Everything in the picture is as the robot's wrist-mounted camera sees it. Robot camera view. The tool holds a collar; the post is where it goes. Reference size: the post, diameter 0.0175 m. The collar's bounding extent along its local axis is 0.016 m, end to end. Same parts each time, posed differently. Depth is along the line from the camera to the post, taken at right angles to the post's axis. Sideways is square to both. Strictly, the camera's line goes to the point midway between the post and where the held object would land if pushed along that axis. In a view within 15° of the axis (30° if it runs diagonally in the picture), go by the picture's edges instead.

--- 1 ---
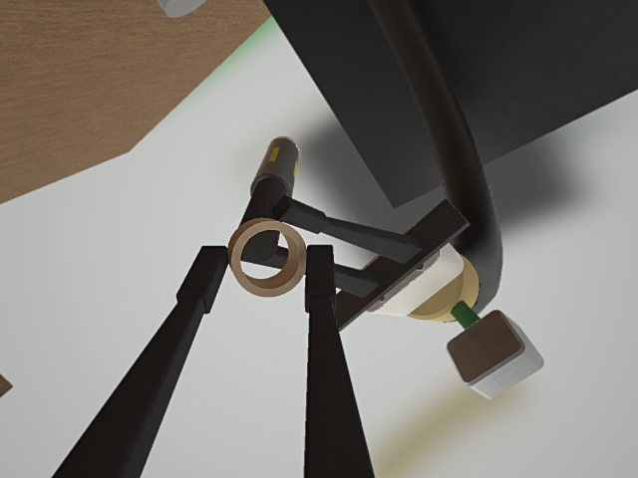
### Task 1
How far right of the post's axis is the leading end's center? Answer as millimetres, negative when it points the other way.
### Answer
3.5

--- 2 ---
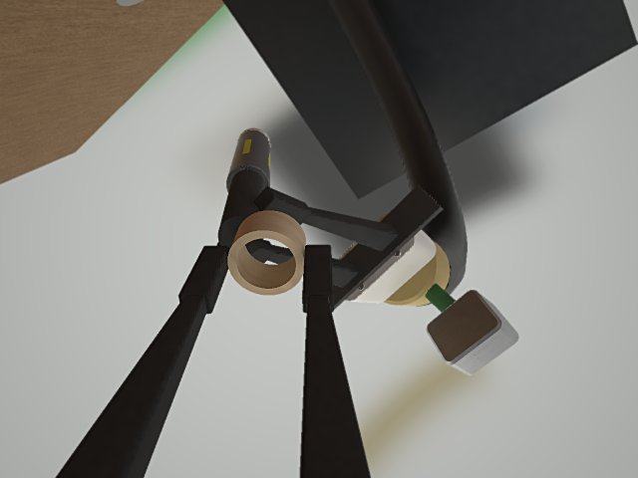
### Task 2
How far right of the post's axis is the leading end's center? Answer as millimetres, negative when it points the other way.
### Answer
11.7

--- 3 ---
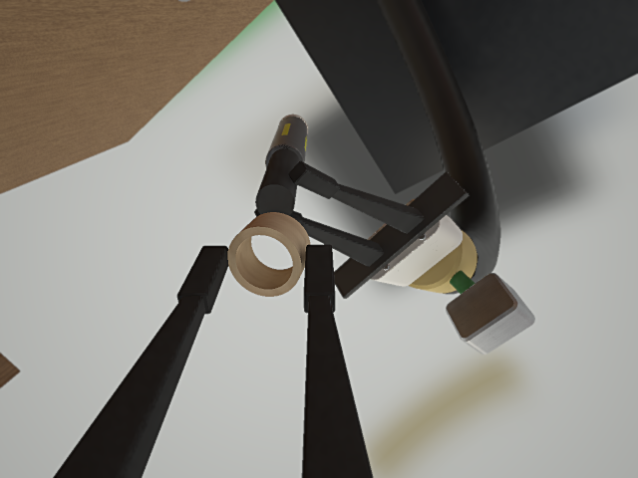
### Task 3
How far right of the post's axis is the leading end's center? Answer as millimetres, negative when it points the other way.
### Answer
4.4
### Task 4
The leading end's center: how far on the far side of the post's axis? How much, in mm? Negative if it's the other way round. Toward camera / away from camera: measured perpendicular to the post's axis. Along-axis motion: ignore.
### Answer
3.6

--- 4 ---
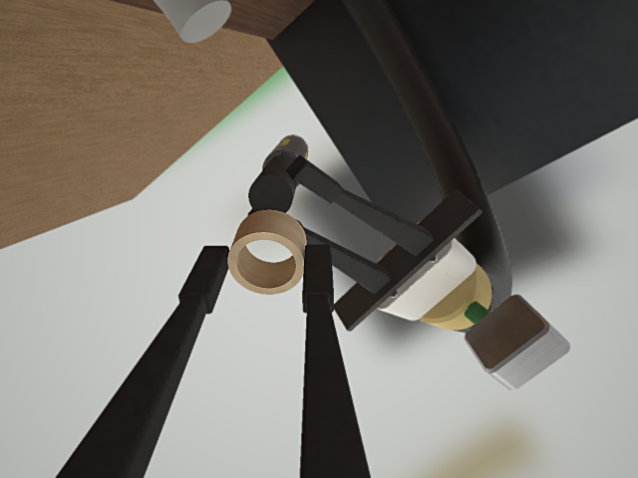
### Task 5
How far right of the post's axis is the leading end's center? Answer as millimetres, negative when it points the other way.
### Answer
6.4
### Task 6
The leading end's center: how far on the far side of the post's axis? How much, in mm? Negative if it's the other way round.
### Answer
12.9

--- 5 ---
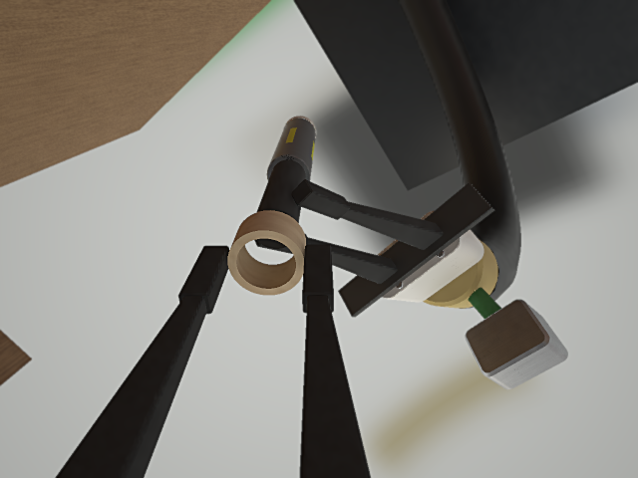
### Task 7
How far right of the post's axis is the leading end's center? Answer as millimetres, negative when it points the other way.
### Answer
-0.1
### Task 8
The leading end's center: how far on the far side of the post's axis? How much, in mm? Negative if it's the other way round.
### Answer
3.7

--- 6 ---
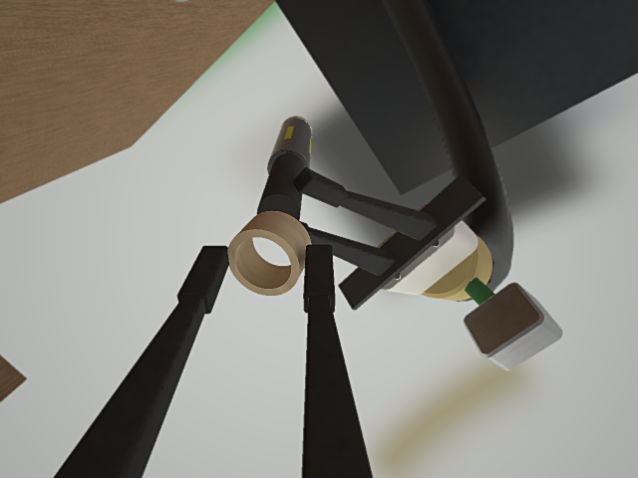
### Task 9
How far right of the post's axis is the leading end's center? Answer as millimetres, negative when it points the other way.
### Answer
1.9
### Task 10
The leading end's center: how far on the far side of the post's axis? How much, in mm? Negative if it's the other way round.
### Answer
5.5
